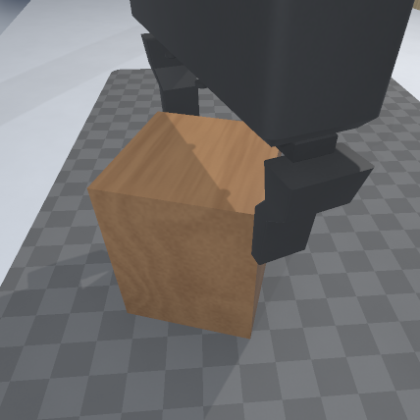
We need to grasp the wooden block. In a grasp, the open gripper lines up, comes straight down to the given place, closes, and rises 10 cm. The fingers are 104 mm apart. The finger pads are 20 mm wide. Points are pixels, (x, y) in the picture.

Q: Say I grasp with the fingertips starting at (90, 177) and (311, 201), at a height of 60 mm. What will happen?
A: It's held firmly, and lifts cleanly.
